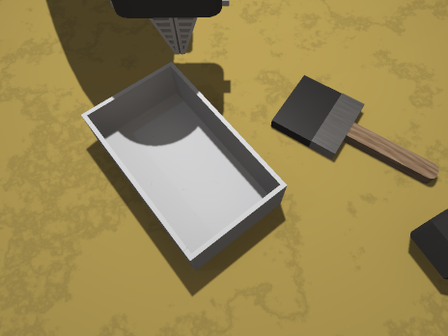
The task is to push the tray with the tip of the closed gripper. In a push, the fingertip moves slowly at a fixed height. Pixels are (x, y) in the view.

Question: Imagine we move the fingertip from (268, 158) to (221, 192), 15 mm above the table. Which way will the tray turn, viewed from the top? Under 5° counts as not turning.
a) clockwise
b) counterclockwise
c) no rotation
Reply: a

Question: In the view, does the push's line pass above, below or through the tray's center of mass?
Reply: Below it

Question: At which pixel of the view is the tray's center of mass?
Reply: (183, 163)

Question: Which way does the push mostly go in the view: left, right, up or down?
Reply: left
